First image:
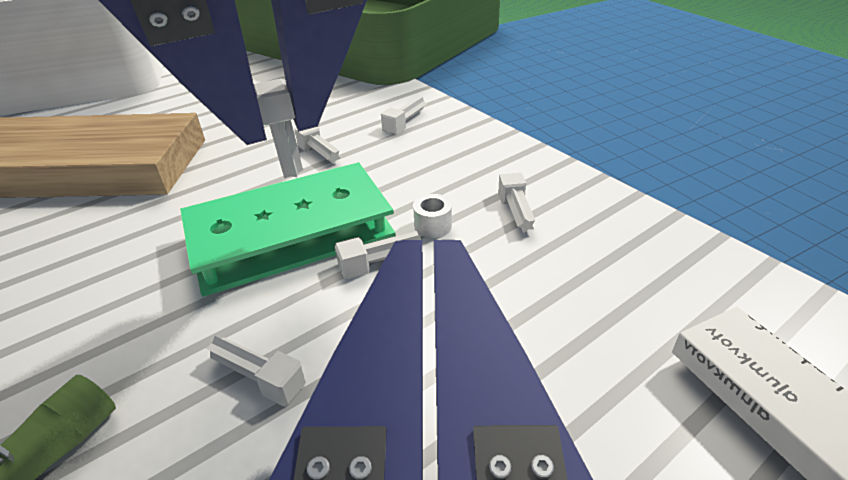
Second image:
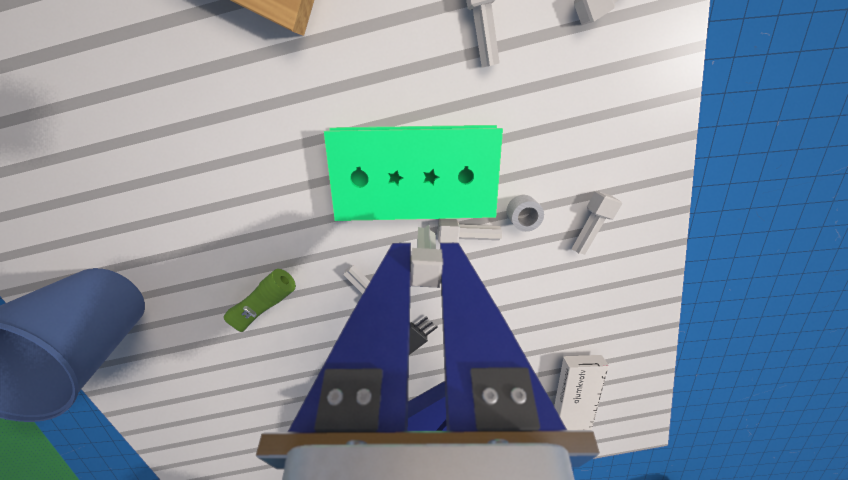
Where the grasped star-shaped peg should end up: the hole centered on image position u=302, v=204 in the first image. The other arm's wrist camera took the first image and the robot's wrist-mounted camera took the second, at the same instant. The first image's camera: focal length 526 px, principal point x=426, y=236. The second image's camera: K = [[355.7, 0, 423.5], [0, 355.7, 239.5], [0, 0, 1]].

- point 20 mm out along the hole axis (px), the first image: x=294, y=167
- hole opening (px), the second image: x=430, y=177
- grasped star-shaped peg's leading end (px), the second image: x=425, y=232
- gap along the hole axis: 28.7 mm

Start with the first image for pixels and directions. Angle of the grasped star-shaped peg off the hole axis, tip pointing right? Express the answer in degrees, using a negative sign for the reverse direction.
2

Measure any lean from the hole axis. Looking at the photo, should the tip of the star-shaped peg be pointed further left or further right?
It should be pointed further left.
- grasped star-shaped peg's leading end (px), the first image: x=292, y=172

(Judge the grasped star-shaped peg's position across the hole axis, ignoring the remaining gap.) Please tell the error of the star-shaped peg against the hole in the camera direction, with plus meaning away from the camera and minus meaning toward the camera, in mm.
-19.1 mm

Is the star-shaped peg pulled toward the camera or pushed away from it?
pulled
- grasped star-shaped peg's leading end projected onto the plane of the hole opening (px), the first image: x=304, y=229
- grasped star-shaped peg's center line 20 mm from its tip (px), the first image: x=280, y=128
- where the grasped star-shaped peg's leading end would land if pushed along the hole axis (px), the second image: x=423, y=211
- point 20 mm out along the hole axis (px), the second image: x=432, y=188

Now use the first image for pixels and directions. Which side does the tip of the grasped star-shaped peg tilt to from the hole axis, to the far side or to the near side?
far side
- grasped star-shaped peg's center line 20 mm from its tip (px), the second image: x=425, y=253
